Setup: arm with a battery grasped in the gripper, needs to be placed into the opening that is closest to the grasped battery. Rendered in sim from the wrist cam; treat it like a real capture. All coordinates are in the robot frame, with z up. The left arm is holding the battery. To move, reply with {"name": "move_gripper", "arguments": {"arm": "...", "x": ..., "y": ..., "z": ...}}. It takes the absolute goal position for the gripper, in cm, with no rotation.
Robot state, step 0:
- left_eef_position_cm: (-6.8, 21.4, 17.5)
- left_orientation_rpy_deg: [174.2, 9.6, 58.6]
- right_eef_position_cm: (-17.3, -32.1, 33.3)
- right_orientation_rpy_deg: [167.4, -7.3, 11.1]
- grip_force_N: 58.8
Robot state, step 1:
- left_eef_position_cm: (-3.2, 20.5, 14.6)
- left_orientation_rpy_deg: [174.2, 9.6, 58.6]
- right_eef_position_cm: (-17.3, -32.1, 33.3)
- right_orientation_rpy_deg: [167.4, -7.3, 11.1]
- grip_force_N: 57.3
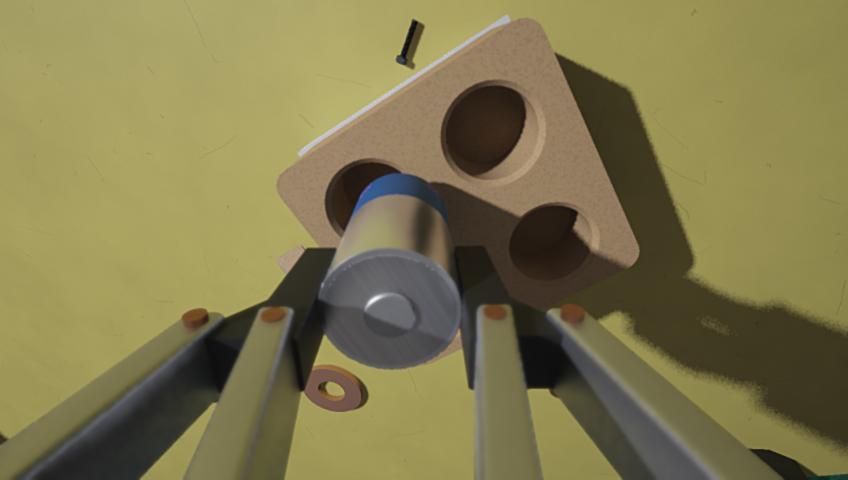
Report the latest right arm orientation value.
[167.4, -7.3, 11.1]

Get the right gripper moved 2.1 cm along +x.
{"name": "move_gripper", "arguments": {"arm": "right", "x": -15.2, "y": -32.1, "z": 33.3}}
